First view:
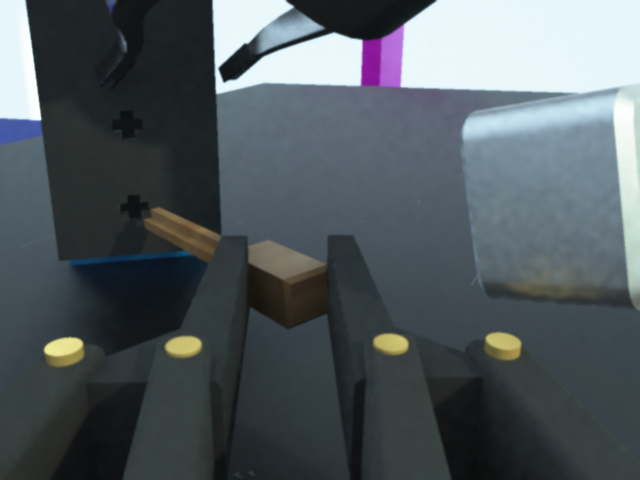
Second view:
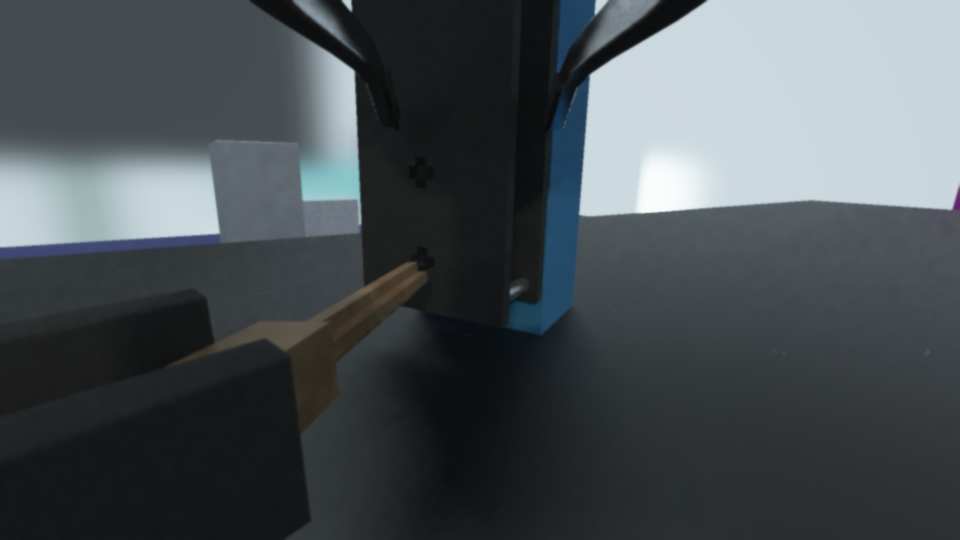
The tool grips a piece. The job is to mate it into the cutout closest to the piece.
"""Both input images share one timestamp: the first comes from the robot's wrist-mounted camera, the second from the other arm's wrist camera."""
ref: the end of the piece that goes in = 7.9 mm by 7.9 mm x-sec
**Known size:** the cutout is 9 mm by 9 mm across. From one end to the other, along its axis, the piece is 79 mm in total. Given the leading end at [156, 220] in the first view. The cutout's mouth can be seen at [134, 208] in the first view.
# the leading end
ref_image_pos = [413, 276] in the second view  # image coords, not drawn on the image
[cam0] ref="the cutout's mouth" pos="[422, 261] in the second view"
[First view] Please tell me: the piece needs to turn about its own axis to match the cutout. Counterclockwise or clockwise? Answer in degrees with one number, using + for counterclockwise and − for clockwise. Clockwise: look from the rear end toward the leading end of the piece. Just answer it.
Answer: -4.9
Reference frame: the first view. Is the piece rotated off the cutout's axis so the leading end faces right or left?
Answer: left
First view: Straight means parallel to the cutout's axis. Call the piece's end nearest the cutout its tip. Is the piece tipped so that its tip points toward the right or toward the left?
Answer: Its tip points toward the left.
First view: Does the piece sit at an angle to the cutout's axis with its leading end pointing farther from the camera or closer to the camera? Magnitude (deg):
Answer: 2.4 deg farther
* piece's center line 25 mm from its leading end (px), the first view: [192, 238]
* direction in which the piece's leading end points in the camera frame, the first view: [-0.61, -0.22, 0.76]
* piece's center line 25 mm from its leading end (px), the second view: [379, 300]
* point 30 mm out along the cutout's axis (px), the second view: [349, 285]
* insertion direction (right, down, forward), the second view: [0.49, -0.20, 0.85]
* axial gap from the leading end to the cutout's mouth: 13 mm
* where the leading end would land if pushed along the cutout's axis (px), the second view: [439, 267]
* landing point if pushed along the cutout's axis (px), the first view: [154, 209]
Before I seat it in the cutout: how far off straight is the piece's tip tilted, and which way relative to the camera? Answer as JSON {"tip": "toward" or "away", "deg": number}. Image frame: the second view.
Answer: {"tip": "away", "deg": 19.7}
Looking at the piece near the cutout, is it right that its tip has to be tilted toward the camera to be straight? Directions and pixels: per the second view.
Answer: Yes
